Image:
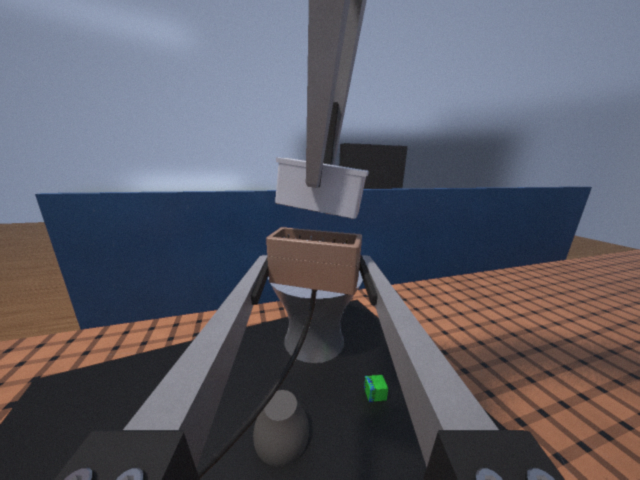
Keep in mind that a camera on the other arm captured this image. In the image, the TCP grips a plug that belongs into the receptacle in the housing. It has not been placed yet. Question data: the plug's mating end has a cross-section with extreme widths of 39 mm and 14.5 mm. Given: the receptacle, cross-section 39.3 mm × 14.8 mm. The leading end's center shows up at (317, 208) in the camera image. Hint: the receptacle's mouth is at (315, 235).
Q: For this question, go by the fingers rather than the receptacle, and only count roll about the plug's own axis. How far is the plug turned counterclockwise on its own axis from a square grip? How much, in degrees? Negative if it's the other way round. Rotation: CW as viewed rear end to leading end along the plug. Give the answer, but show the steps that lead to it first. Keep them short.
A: Across its leading end, its midline runs from (280, 201) to (357, 216)
Square in the fingers, that would run from (280, 201) to (357, 216)
So it's rolled about 0°
Final answer: 0
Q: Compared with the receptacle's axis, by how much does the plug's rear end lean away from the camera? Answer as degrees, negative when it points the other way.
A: 0
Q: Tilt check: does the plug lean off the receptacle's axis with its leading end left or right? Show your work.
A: Leading end at (317, 208)
20 mm back along its center line: (323, 165)
If it were straight, that would be at (318, 165)
The difference has a component of 5.6 px right
At about 2.18 px/mm, that's 5.6 / 2.18 = 2.6 mm
Its rear end leans asin(2.6 / 20) = 7° that way, so its leading end points left
Final answer: Left
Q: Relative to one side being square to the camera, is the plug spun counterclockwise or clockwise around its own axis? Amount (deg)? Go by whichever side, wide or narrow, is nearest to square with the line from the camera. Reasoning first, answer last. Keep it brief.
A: Across its leading end, its midline runs from (280, 201) to (357, 216)
Square to the camera, that would run from (277, 202) to (357, 214)
So it's rolled about 13° clockwise
Final answer: 13° clockwise
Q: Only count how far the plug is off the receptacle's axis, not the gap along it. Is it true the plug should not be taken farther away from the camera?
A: Yes
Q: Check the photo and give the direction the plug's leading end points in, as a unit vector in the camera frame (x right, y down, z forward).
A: [-0.14, 0.93, 0.34]
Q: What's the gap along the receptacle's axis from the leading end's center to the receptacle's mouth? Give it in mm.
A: 12.6 mm
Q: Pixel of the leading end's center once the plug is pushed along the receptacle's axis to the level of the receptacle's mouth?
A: (317, 233)
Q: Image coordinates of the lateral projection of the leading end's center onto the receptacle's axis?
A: (315, 210)
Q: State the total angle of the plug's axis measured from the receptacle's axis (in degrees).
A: 7
